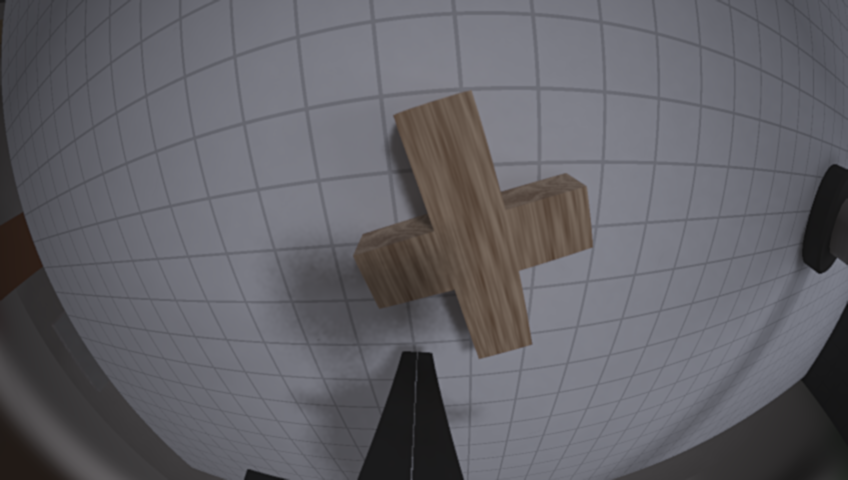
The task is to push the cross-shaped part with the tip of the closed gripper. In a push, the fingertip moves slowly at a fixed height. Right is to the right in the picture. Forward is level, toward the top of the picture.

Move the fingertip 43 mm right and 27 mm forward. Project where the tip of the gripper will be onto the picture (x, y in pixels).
(527, 303)

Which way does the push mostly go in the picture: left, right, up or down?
right

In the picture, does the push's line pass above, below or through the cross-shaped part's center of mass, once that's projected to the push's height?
Below it

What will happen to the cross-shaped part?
It slides, and turns counterclockwise by about 30° (seen from above).
